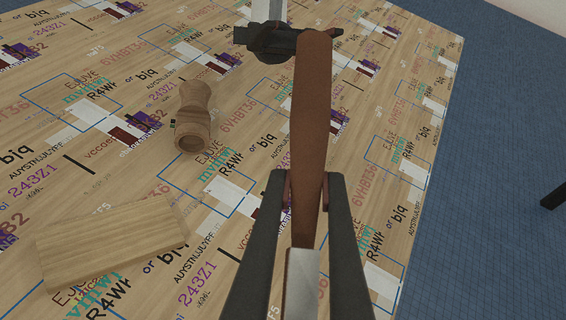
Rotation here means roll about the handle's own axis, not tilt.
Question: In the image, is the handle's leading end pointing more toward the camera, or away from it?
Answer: away
